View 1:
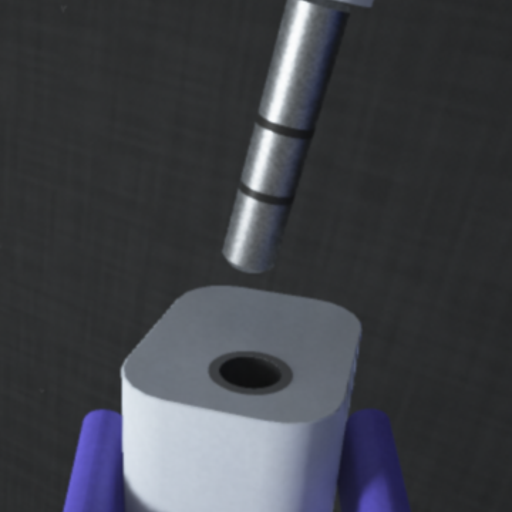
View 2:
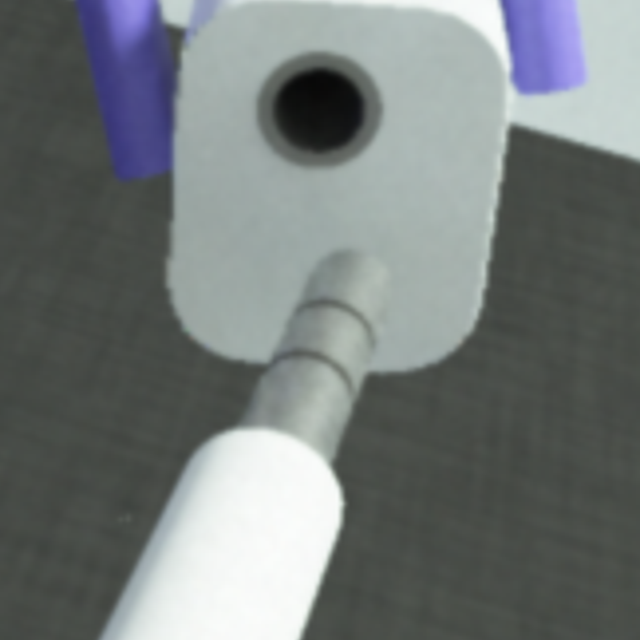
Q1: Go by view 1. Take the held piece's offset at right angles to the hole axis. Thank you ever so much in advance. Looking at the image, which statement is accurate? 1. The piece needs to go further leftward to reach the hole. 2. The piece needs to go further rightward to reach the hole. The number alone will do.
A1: 2
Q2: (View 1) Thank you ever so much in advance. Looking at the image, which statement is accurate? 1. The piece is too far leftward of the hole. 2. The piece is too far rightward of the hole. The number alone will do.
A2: 1
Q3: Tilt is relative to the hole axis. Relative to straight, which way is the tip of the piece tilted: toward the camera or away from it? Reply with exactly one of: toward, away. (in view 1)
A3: away
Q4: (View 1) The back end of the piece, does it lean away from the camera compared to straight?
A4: No
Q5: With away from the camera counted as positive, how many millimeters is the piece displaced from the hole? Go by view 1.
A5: 10.3 mm
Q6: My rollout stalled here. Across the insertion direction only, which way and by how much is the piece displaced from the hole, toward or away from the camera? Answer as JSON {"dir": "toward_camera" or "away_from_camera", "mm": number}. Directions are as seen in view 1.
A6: {"dir": "away_from_camera", "mm": 10.3}
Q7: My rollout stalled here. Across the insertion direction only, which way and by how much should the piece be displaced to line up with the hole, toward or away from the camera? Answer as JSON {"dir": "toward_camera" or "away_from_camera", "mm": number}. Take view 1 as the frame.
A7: {"dir": "toward_camera", "mm": 10.3}
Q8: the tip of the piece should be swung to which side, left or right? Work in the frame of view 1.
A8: right
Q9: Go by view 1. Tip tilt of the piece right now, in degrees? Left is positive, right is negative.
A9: +11°
